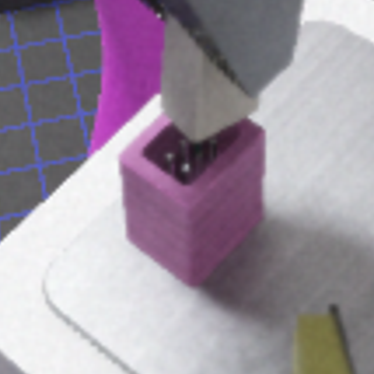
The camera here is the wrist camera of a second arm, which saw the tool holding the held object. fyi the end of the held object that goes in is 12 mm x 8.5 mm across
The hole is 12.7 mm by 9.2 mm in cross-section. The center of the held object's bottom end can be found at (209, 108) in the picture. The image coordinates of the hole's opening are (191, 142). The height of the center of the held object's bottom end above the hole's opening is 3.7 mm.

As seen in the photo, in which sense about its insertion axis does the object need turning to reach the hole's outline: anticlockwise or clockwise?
anticlockwise
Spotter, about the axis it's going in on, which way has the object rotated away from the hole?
Clockwise
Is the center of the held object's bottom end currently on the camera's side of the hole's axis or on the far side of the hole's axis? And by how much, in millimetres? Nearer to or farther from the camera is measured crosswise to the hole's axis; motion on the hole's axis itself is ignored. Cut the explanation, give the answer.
Far side, 3 mm
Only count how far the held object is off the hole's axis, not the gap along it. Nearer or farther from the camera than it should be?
farther
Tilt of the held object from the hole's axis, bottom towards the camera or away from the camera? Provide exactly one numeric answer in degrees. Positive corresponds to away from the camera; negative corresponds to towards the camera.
-6
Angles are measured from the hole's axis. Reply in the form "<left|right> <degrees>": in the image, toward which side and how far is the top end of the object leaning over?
right 5
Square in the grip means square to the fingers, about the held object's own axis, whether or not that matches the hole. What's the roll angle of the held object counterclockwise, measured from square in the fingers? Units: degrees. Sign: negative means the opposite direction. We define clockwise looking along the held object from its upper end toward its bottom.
-4
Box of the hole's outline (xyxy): [137, 97, 245, 188]
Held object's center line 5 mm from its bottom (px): (211, 84)
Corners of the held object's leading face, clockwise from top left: (156, 107), (223, 73), (261, 110), (193, 145)
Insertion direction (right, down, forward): [0.10, 0.71, 0.70]
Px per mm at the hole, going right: 7.1
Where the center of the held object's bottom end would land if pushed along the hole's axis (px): (209, 124)
